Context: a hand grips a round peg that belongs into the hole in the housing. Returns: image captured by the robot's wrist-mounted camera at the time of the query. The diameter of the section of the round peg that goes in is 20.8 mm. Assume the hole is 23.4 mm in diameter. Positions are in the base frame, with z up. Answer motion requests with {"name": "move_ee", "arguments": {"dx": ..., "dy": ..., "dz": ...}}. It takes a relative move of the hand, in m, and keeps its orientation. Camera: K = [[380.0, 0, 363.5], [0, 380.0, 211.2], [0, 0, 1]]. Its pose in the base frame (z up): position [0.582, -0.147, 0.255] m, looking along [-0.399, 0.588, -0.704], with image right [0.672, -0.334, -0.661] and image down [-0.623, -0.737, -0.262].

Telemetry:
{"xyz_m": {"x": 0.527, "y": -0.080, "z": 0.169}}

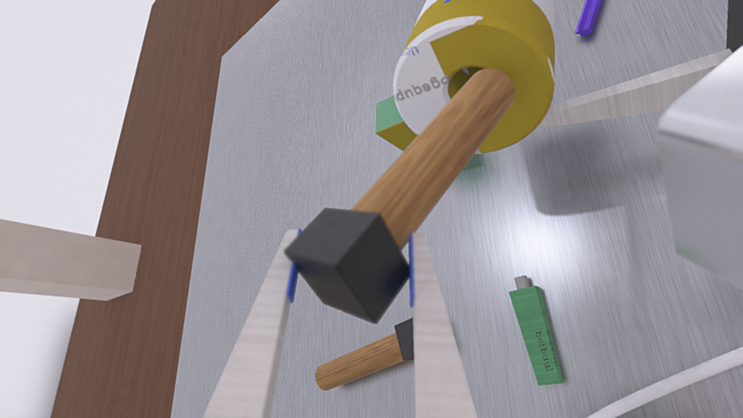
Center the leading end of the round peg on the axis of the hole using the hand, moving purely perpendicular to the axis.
{"name": "move_ee", "arguments": {"dx": -0.010, "dy": 0.005, "dz": -0.002}}
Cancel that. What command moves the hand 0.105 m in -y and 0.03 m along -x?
{"name": "move_ee", "arguments": {"dx": -0.030, "dy": -0.105, "dz": 0.000}}
